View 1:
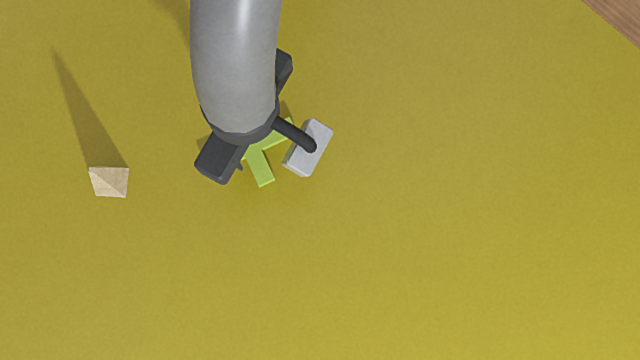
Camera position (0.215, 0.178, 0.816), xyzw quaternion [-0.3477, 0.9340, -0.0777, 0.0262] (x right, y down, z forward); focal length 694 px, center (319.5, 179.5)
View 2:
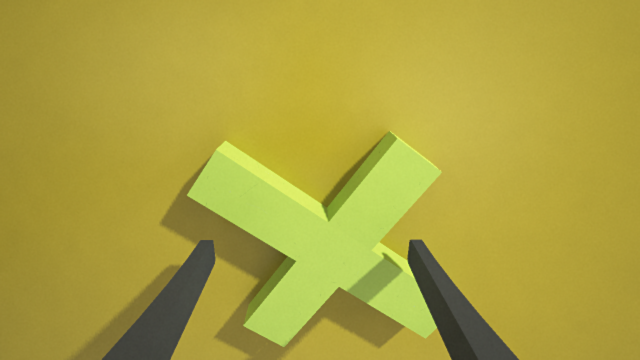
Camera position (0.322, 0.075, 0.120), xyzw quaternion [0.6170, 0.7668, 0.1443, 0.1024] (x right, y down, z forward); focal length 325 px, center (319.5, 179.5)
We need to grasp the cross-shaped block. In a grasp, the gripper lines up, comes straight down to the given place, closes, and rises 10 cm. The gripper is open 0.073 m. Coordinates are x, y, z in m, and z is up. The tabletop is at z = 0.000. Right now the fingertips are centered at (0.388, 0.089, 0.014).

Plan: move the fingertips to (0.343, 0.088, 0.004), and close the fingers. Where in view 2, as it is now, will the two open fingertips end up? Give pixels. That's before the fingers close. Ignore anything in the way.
(234, 128) and (437, 129)

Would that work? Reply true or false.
false
